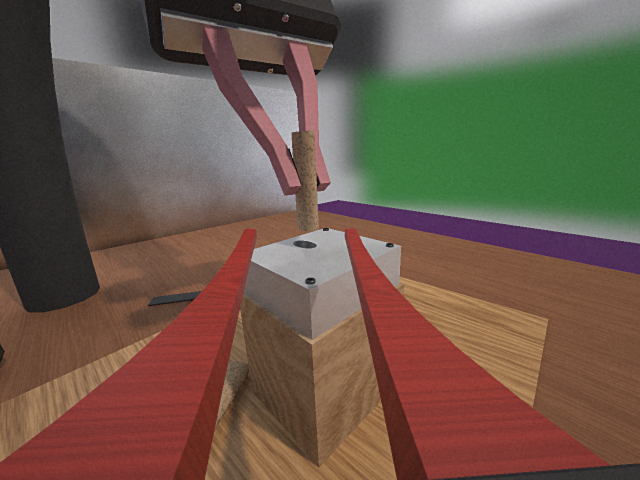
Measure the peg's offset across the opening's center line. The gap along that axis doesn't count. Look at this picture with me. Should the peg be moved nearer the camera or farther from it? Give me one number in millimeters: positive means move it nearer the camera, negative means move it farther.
-3.6 mm

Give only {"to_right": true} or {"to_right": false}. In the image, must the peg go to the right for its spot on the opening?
{"to_right": false}
